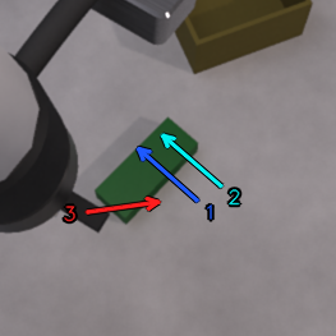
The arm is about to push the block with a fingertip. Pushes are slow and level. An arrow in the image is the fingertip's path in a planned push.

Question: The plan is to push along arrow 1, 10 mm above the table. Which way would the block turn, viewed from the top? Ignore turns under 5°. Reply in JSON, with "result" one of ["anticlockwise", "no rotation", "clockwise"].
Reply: {"result": "anticlockwise"}
